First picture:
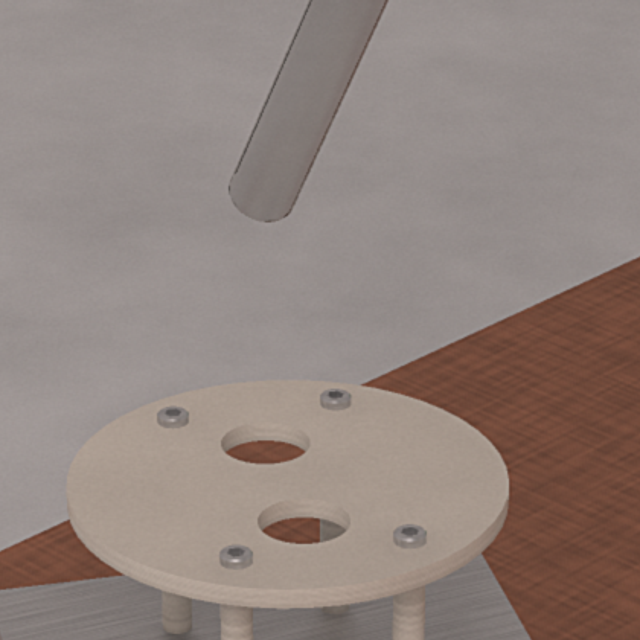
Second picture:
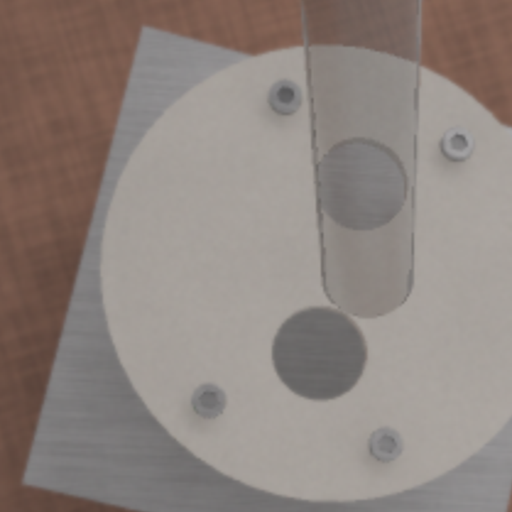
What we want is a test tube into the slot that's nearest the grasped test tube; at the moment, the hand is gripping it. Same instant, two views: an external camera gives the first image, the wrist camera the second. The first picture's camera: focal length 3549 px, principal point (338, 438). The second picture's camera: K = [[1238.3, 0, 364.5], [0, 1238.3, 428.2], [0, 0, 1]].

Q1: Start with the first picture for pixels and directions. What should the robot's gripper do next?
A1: Swing the test tube's upper end 17.9° to the left and 21.7° further from the camera, pivoting on its lower end. Move the test tube 3 mm further from the camera. Then push it straight in.
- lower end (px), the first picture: (259, 199)
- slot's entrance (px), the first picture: (265, 443)
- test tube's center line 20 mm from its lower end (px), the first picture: (299, 110)
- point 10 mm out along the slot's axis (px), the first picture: (265, 387)
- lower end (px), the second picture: (368, 283)
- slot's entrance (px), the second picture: (319, 352)
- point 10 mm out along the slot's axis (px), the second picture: (325, 344)
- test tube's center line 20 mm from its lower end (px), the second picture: (365, 165)
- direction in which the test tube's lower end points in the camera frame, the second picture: [0.02, 0.50, 0.86]
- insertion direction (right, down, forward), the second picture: [-0.12, 0.06, 0.99]
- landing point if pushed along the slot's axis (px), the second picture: (333, 335)
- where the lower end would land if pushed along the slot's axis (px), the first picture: (261, 452)
